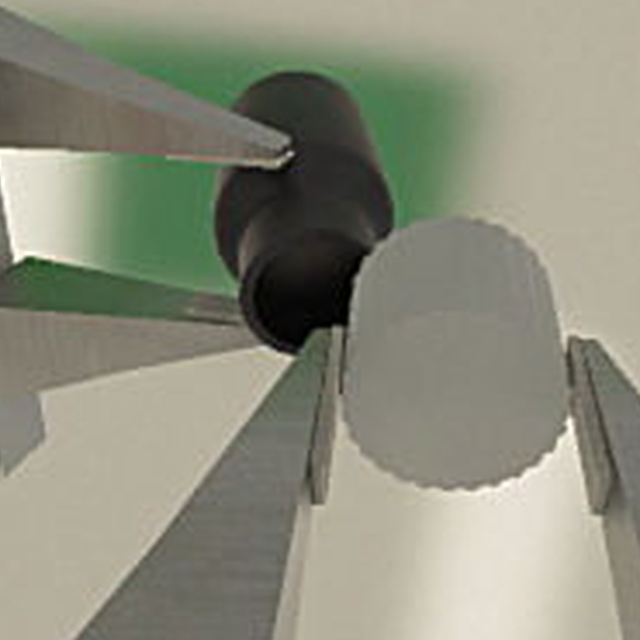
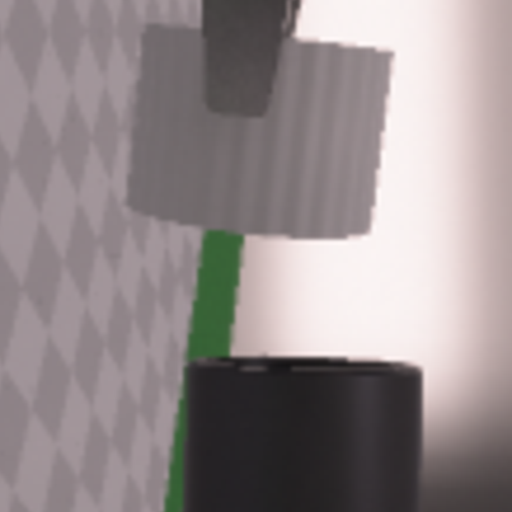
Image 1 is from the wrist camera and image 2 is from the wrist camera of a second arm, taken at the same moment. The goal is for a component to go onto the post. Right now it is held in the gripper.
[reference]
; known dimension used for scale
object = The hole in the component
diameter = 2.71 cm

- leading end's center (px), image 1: (452, 300)
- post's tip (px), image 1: (313, 296)
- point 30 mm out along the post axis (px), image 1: (326, 407)
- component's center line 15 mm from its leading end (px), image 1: (454, 367)
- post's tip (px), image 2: (303, 362)
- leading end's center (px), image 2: (247, 216)
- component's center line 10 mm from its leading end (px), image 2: (256, 137)
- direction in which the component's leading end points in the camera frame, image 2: [-0.11, 0.98, 0.14]
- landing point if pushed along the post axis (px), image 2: (245, 351)
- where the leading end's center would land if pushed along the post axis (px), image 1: (431, 250)

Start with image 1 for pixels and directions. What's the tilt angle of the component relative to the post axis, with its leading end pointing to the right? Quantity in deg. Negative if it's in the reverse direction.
12

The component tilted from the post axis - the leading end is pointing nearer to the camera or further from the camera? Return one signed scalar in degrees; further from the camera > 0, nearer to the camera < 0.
-3

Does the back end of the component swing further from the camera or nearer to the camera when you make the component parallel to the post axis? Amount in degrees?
3° nearer

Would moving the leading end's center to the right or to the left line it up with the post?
left

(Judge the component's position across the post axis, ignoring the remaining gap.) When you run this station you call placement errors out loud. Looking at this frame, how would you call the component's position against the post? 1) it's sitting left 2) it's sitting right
2

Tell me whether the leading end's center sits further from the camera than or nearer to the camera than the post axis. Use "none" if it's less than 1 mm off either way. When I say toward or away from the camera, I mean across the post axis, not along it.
nearer

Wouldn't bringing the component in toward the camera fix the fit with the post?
No

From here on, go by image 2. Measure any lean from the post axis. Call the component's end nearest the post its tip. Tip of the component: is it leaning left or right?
Left.

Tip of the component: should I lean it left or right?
Right.
